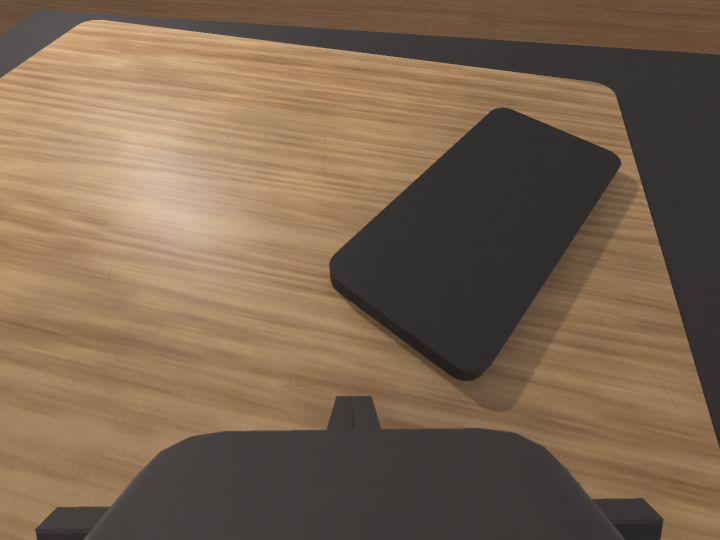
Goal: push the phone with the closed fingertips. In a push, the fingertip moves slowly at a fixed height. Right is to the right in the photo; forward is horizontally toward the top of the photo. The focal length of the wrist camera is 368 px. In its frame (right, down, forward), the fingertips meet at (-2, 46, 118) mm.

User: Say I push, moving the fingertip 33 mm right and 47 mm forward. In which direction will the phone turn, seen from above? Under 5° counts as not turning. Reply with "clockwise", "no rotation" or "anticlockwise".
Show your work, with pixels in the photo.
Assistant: The push goes from (353, 414) to (438, 290).
In the photo, it goes mostly up.
The center of mass is at (488, 212).
The push's line passes through the center of mass.
Pushing up, through the center of mass, slides it with almost no turn.
Answer: no rotation

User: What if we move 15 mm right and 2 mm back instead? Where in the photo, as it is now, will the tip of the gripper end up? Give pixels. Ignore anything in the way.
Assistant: (402, 422)

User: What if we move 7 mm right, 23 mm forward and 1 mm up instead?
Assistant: (375, 344)
